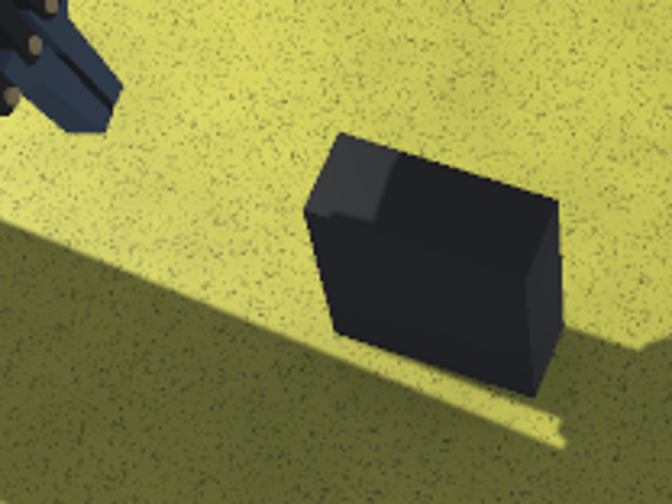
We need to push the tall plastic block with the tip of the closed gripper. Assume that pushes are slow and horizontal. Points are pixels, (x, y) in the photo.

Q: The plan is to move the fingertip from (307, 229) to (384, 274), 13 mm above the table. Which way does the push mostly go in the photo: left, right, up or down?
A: right

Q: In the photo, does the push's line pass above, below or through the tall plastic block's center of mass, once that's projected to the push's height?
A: Through it

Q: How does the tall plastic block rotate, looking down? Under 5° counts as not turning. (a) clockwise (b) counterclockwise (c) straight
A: c
